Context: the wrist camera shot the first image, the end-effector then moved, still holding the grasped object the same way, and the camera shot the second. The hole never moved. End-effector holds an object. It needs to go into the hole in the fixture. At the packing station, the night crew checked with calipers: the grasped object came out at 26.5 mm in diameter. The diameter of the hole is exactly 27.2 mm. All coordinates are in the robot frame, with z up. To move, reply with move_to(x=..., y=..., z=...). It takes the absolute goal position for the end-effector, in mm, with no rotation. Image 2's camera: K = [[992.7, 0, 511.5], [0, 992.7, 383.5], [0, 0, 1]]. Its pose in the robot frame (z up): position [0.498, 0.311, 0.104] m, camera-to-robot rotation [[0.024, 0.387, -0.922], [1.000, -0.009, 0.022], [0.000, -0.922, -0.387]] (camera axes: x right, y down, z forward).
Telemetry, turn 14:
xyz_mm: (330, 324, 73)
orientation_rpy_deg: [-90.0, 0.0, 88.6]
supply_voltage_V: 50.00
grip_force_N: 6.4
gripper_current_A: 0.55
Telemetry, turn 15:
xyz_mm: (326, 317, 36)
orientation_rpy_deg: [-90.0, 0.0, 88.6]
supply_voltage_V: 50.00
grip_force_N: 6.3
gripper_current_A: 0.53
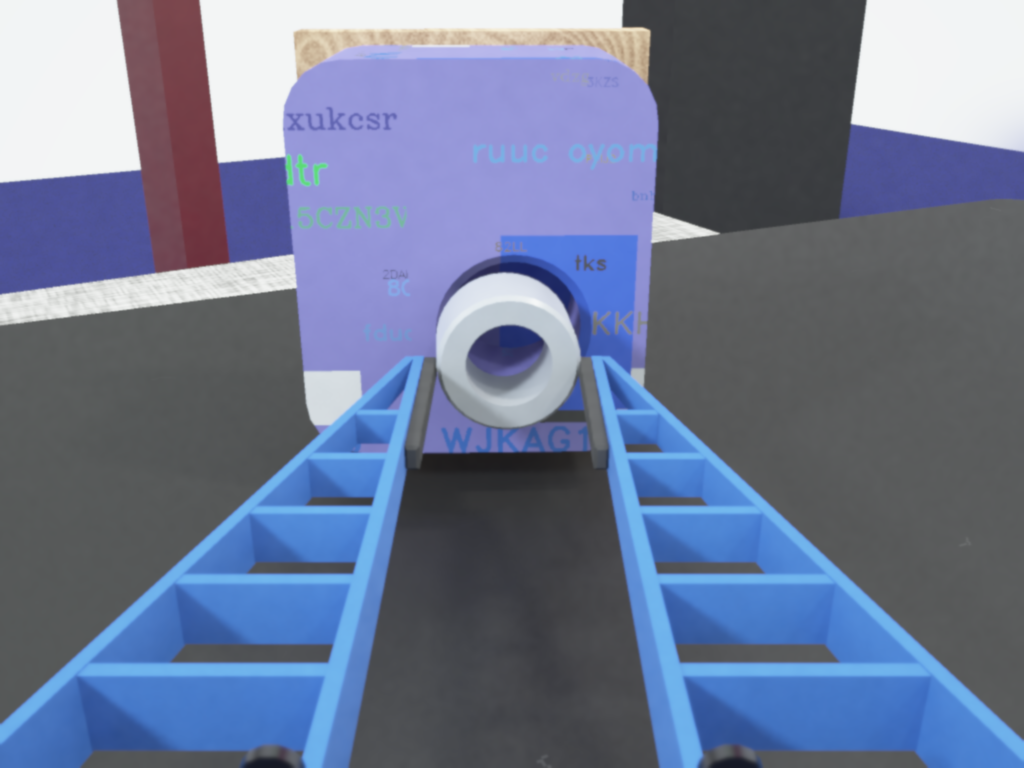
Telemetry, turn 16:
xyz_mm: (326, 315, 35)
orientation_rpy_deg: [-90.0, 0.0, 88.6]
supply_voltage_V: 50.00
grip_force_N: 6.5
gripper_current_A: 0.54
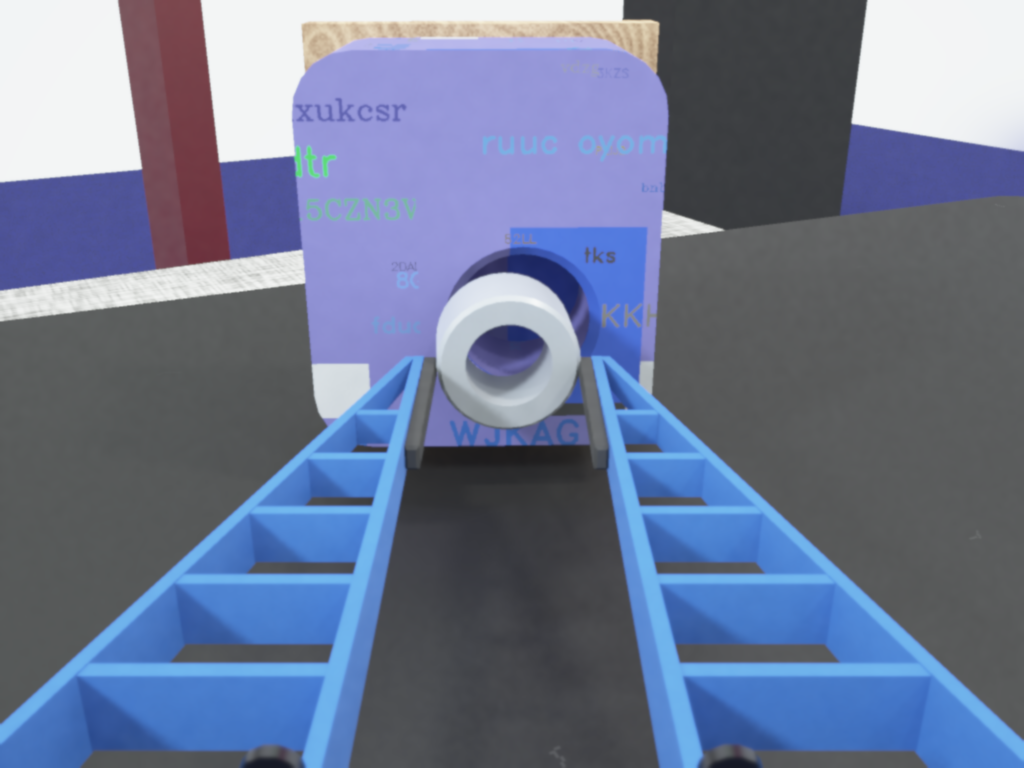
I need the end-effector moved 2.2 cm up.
move_to(x=326, y=315, z=57)
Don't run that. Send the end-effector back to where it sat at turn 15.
move_to(x=326, y=317, z=36)
